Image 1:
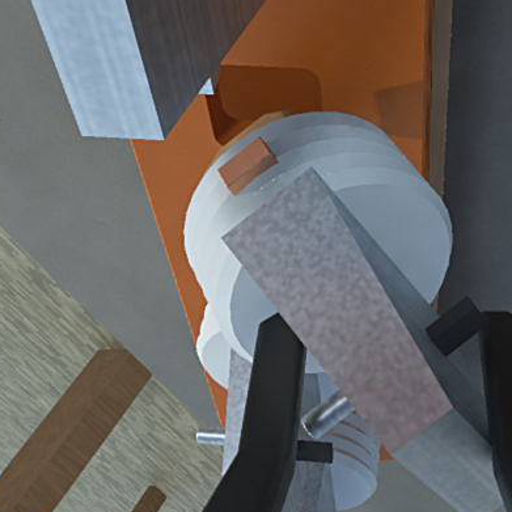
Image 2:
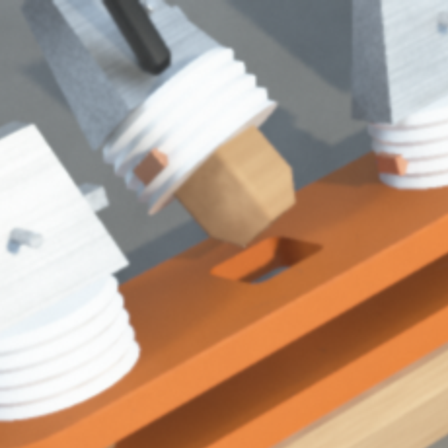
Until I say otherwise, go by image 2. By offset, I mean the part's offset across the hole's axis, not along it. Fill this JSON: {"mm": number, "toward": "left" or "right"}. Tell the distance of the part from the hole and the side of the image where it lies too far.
{"mm": 2.1, "toward": "right"}

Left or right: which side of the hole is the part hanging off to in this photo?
right

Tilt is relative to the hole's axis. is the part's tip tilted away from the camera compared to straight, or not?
no

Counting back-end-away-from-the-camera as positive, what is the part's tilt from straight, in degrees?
22 degrees

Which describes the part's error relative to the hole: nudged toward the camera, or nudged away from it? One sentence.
It's nudged away from the camera.

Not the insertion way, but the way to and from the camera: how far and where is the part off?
1.2 mm too far from the camera

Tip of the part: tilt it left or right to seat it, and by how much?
Left by 24°

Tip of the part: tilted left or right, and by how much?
Right by 24°
